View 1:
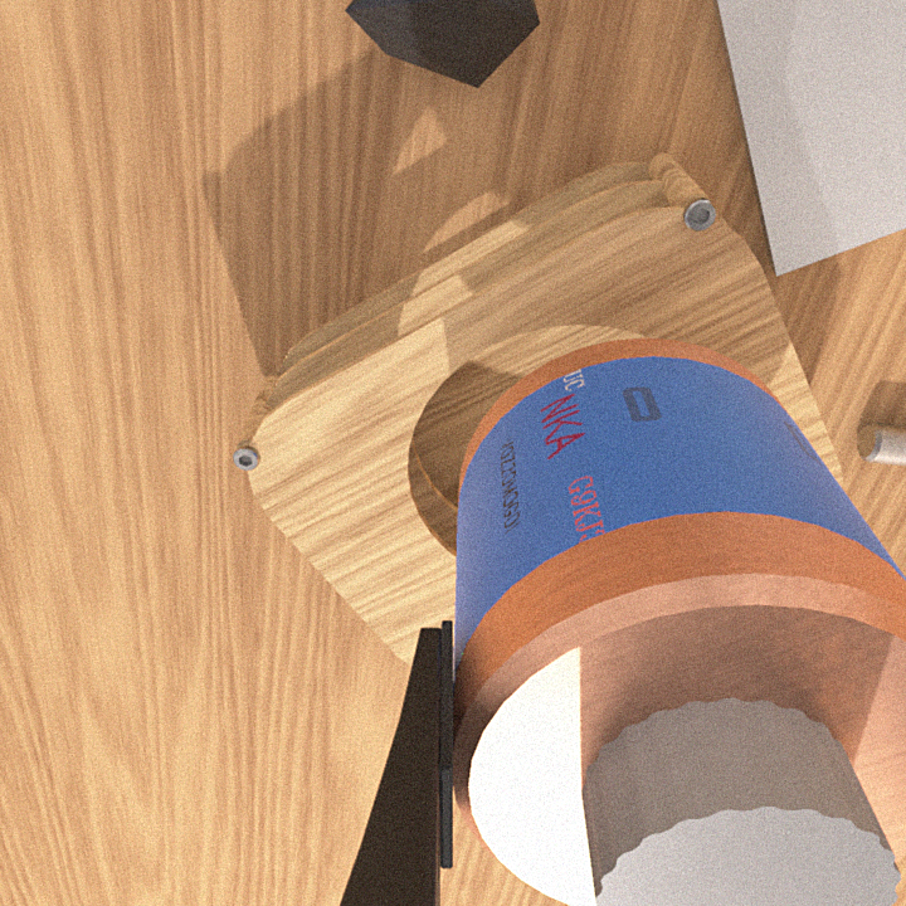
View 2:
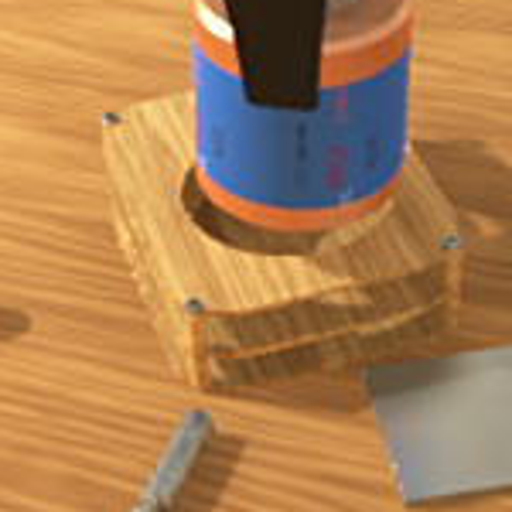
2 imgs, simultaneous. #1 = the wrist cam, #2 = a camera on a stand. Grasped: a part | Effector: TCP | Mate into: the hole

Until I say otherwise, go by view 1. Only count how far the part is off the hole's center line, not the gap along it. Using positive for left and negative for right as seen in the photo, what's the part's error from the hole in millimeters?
-9.2 mm
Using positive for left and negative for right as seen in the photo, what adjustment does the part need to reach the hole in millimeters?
+9.2 mm
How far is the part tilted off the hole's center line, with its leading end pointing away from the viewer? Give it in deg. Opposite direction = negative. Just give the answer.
3
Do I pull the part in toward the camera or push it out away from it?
Push it out away from the camera, 3.1 mm.
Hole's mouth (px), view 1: (566, 470)
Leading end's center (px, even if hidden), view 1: (624, 487)
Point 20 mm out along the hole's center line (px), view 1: (580, 540)
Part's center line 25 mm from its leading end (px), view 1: (652, 583)
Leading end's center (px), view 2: (299, 170)
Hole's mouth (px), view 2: (287, 187)
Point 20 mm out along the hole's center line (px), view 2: (283, 130)
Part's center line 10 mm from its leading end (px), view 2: (299, 141)
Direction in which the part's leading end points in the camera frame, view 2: [0.04, 0.82, 0.57]
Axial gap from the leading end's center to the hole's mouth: 12.7 mm
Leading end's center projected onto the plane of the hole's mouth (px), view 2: (300, 207)
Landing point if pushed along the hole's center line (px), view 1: (612, 446)
